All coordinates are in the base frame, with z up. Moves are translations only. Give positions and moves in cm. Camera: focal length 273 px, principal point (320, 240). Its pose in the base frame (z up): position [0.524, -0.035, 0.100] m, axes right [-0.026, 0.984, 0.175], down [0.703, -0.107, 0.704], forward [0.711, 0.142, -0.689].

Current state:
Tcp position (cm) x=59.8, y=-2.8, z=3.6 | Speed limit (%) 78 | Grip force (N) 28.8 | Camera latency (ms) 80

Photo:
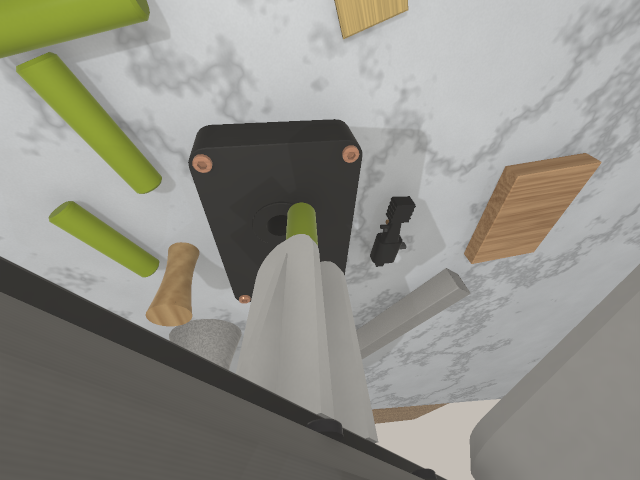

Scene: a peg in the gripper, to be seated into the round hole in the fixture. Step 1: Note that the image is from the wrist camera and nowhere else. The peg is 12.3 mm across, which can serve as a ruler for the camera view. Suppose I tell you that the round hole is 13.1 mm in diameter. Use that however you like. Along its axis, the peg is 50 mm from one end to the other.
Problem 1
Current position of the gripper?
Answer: x=59.8, y=-2.8, z=3.6
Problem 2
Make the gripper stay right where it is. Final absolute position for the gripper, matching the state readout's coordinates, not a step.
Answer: x=59.8, y=-2.8, z=3.6
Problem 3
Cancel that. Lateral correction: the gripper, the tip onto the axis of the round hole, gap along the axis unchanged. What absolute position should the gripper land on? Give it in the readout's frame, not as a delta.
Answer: x=60.7, y=-3.8, z=3.6
